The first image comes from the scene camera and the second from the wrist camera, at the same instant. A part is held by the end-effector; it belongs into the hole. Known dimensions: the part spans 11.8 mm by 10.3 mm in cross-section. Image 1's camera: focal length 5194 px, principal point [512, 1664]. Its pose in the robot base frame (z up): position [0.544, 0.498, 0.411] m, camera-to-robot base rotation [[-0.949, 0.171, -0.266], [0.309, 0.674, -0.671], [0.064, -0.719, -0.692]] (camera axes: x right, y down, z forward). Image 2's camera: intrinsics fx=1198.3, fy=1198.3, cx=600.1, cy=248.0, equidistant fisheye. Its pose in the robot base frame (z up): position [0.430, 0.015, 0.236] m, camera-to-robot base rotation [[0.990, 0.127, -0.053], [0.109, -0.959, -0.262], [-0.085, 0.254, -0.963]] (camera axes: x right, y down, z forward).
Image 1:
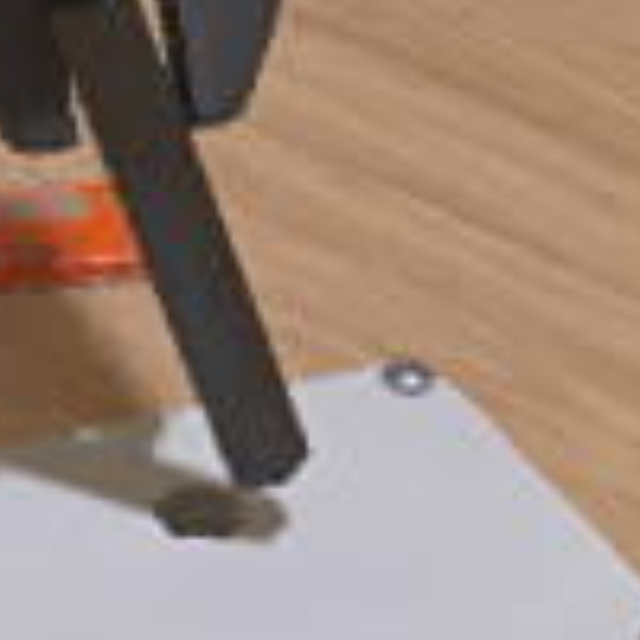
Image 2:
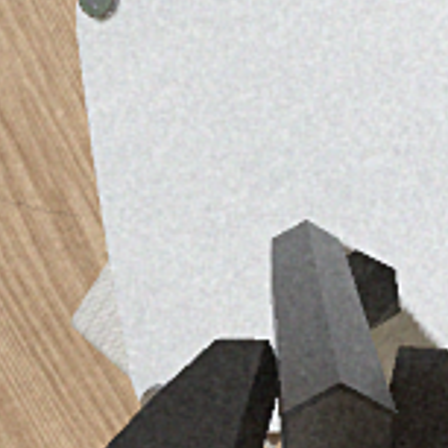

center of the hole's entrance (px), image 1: [202, 512]
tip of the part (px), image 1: [268, 462]
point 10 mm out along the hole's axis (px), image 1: [204, 441]
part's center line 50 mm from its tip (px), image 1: [140, 134]
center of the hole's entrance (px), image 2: [361, 292]
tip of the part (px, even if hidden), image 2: [305, 258]
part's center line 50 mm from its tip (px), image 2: [325, 368]
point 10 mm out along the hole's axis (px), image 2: [343, 311]
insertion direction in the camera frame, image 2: [0.08, -0.25, 0.96]
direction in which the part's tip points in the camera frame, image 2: [-0.28, -0.23, 0.93]
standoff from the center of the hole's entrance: 10.9 mm
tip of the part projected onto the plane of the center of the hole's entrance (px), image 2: [327, 239]
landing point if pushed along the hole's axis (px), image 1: [265, 539]

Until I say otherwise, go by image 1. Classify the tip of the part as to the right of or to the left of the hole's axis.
right

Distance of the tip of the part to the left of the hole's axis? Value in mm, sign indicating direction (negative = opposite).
-8.0

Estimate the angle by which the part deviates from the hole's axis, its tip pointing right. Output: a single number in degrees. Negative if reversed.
19

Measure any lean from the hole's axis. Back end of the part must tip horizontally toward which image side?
Right

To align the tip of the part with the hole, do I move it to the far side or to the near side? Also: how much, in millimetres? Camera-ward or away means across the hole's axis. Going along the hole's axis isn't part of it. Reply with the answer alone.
far side, 5.6 mm

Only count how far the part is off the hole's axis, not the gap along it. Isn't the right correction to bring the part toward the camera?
No

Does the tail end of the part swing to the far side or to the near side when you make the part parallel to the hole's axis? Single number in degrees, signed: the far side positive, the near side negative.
10

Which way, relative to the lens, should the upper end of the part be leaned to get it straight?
Away from the lens

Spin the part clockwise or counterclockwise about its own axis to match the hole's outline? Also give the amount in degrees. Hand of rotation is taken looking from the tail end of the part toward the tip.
counterclockwise, 9°
